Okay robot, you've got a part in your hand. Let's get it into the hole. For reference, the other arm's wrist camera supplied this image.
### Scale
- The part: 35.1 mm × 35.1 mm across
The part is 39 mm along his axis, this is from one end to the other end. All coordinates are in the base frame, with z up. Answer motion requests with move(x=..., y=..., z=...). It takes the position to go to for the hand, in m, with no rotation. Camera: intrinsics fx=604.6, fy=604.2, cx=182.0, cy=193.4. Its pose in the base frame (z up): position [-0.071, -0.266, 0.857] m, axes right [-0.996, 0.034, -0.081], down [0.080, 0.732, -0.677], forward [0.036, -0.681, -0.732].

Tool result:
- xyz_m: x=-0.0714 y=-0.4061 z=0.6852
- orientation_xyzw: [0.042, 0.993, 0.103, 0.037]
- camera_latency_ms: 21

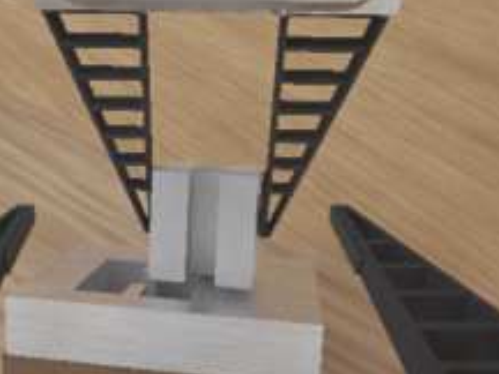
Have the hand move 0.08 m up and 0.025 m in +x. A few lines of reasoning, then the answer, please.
Now at x=-0.0714 y=-0.4061 z=0.6852
Move by x=0.0250 y=0.0000 z=0.0800
x: -0.0714 + 0.0250 = -0.0464
y: -0.4061 + 0.0000 = -0.4061
z: 0.6852 + 0.0800 = 0.7652
Final answer: move(x=-0.0464, y=-0.4061, z=0.7652)
